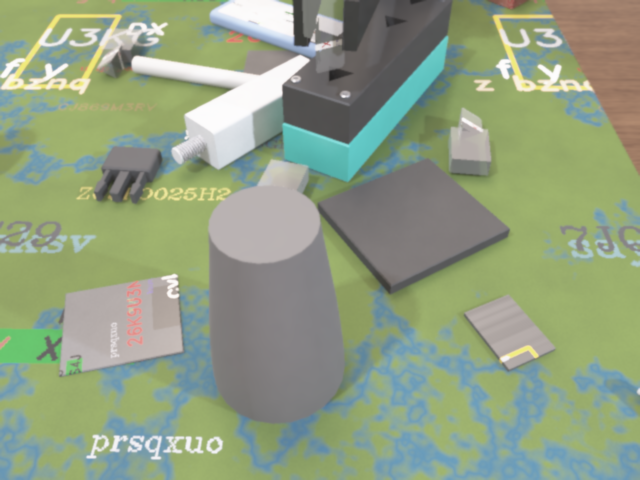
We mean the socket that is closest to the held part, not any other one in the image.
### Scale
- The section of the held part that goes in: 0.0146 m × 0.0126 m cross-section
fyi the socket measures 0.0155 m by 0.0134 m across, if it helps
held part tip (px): (326, 66)
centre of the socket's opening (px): (337, 73)
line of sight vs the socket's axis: 60 deg
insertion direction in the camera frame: [0.01, 0.70, 0.72]
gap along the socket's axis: 17.0 mm
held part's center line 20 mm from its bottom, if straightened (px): (326, 27)
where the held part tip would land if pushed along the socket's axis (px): (326, 97)

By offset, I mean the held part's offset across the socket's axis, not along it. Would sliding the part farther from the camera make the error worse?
No

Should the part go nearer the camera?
No

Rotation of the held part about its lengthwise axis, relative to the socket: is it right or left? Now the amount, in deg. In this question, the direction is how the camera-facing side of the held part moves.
7 deg left

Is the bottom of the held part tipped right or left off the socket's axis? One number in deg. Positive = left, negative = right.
-1
